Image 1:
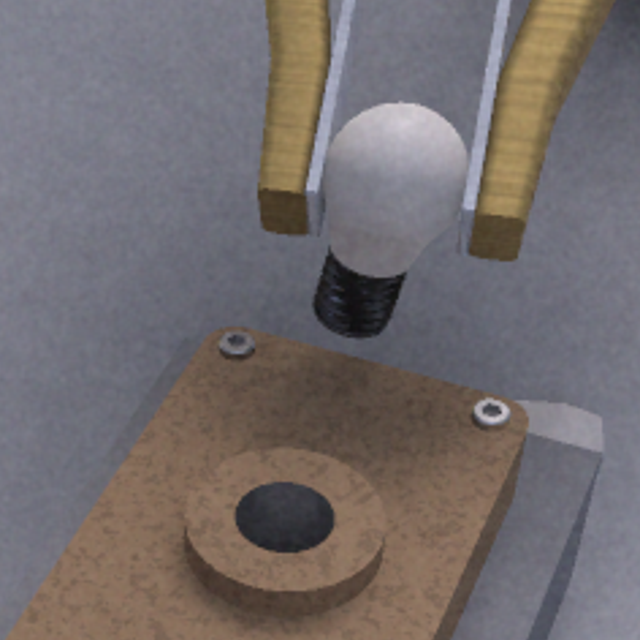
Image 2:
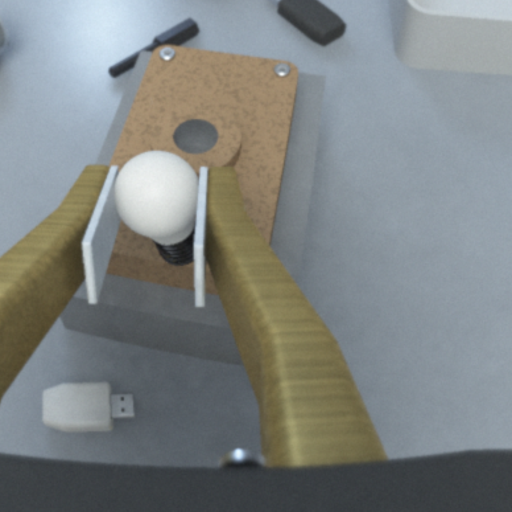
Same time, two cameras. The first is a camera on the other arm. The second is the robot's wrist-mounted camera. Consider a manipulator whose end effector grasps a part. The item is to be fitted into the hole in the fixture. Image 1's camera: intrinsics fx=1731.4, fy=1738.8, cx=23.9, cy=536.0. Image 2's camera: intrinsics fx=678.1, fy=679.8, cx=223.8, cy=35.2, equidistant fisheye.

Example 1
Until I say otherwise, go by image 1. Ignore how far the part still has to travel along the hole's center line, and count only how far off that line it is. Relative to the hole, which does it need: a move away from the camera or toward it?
toward
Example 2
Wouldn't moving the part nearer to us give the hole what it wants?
Yes
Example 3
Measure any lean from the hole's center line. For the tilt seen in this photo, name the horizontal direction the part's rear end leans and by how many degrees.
Right, 10°
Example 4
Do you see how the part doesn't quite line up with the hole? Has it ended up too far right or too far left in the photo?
It's ended up too far right.
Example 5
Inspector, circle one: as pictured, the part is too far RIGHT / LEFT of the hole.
Right
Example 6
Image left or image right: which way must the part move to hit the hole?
Image left
